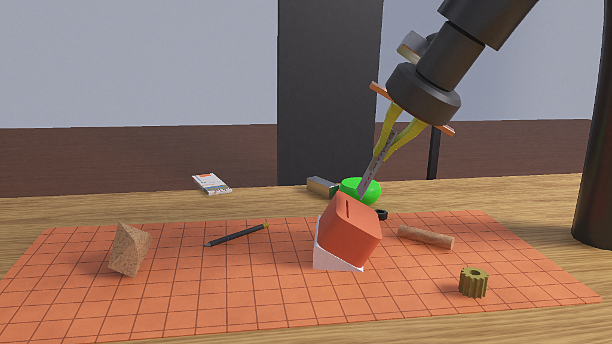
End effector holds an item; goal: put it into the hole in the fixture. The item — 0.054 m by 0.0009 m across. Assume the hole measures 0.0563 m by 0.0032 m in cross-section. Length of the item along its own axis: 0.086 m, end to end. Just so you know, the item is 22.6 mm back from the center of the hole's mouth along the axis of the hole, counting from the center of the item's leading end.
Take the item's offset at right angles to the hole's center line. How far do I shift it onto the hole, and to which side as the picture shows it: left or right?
1.8 mm to the left
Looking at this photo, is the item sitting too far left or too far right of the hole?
It's sitting too far right.
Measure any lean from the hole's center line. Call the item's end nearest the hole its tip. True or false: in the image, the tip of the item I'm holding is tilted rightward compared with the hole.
True
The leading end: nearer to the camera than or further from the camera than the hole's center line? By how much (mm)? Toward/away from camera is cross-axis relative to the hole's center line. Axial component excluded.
Unclear from this view: somewhere between 5.0 mm nearer and 11.0 mm further. A closer look or another angle would help.
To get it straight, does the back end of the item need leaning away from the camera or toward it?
Toward the camera
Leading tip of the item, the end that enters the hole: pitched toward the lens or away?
Toward the lens
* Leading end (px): [358, 194]
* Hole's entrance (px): [347, 208]
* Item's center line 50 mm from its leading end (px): [378, 157]
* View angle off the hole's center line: 72 degrees
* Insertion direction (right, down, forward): [-0.49, 0.82, 0.29]
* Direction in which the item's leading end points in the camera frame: [-0.45, 0.87, 0.19]
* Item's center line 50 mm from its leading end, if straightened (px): [381, 159]
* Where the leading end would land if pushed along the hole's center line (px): [348, 209]
